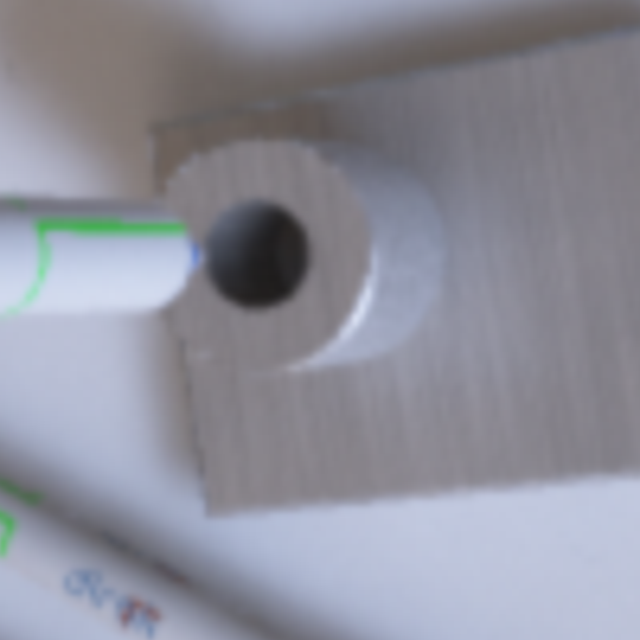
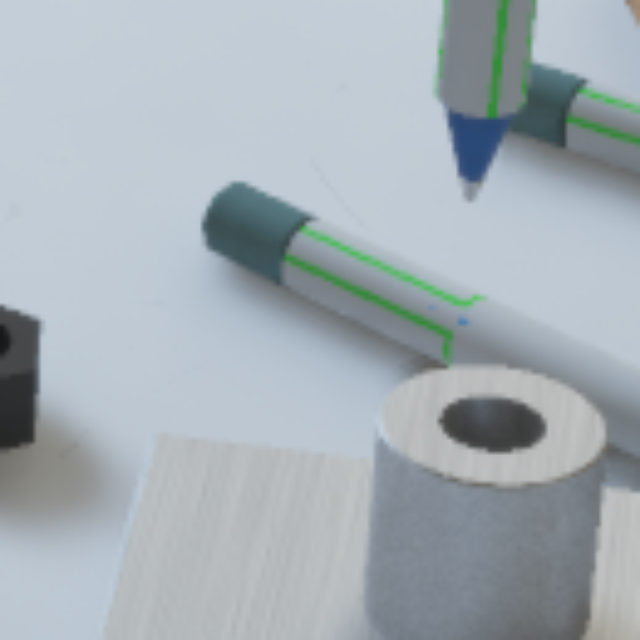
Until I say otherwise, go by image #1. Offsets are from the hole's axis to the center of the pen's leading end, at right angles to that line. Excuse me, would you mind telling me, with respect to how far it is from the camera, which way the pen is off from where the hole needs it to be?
Too near the camera
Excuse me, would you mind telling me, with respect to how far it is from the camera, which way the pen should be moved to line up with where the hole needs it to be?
Farther from the camera
